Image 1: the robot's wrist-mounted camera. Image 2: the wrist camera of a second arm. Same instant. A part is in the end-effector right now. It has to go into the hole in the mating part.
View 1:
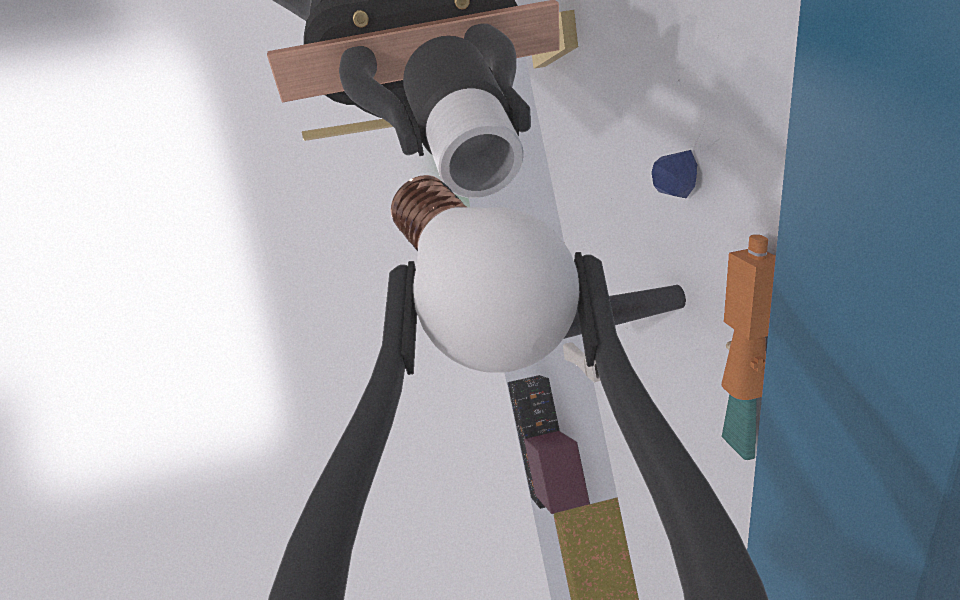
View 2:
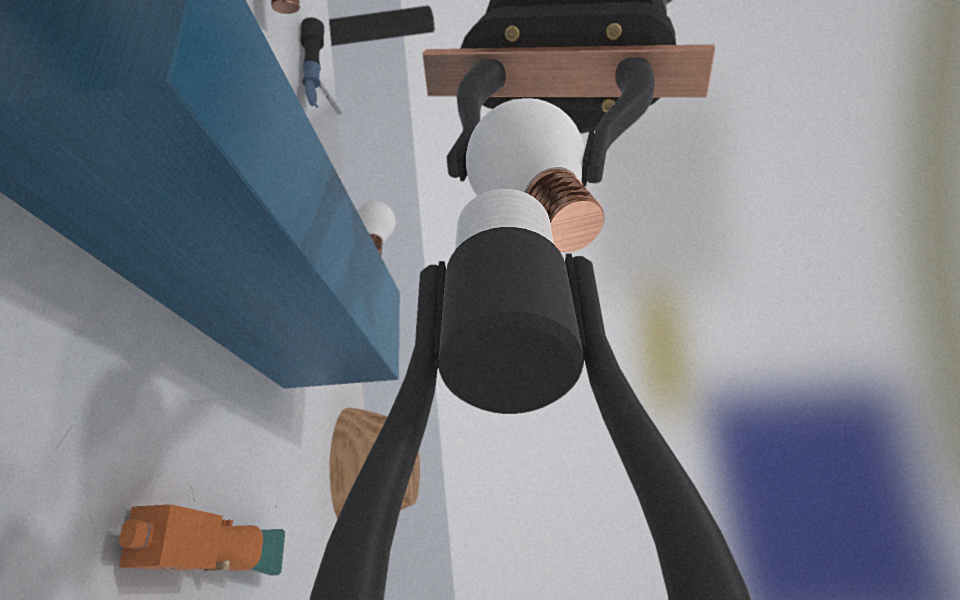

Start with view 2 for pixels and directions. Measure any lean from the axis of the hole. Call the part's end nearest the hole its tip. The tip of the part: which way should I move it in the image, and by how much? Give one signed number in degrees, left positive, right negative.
16°
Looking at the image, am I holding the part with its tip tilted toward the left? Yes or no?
No
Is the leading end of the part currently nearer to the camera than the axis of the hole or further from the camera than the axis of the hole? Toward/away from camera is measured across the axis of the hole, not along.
further
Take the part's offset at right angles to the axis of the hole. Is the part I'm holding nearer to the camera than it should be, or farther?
It's farther than it should be.
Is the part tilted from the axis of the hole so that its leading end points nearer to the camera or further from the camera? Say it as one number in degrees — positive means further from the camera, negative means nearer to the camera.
4
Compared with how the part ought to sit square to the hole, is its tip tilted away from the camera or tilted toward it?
Away from the camera
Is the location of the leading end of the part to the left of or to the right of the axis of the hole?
right
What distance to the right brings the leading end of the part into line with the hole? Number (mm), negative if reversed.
-15
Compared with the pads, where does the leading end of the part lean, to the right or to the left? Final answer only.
right
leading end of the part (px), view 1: (418, 202)
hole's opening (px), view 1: (482, 163)
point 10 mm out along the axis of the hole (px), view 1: (493, 191)
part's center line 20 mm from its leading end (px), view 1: (464, 254)
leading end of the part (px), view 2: (575, 227)
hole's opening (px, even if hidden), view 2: (503, 229)
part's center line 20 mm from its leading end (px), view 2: (541, 182)
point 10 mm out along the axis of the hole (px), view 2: (501, 204)
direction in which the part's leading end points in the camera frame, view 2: [0.27, 0.62, -0.73]
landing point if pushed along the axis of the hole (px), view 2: (578, 238)
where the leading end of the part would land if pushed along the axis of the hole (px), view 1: (415, 190)
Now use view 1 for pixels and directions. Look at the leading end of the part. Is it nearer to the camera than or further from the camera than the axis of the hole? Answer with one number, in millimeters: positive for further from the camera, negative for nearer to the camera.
1
